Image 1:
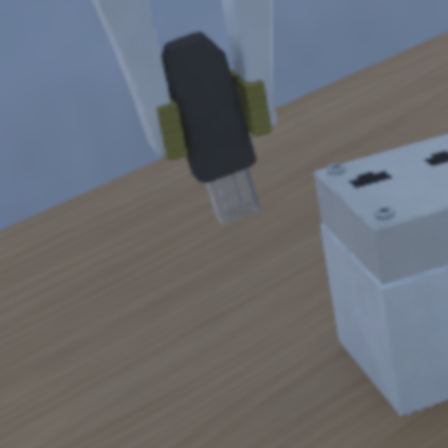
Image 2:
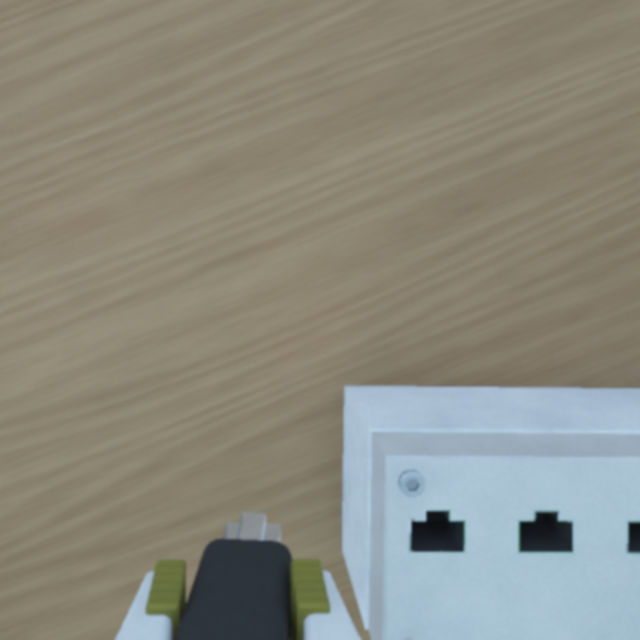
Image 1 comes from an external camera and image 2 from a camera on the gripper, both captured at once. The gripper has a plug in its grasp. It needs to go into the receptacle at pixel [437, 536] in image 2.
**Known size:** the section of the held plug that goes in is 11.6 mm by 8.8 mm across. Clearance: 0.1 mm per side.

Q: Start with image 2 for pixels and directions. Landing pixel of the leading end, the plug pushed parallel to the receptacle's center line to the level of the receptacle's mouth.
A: x=253, y=536

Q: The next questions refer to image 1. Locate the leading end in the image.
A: x=239, y=214

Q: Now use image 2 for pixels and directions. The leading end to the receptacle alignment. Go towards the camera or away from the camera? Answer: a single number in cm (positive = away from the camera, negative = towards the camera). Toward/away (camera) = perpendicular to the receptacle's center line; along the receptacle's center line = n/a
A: 1.26

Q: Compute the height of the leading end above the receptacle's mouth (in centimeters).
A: 0.08 cm

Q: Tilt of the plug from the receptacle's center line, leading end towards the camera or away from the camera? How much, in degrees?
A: Away, 2 degrees

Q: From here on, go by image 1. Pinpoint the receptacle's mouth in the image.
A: x=370, y=179

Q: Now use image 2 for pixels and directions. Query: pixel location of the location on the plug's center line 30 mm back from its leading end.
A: x=239, y=616

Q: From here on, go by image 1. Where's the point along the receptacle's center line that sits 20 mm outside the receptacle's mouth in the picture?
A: x=361, y=115

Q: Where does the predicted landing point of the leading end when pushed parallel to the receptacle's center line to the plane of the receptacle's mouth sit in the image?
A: x=239, y=217

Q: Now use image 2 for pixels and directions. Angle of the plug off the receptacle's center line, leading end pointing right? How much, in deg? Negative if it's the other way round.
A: 5

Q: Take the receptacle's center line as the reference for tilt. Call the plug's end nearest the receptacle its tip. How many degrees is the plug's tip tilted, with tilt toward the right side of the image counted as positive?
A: 5°

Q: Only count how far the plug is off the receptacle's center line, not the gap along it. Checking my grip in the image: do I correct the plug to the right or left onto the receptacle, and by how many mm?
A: Right, 38.1 mm

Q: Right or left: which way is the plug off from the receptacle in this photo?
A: It's off to the left.

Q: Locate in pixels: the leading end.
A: x=254, y=537

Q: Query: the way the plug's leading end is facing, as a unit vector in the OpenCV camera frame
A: [0.08, 0.00, 1.00]

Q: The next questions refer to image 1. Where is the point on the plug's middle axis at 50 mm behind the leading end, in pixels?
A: x=188, y=51

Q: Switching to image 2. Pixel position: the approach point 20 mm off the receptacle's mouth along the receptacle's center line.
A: x=466, y=585
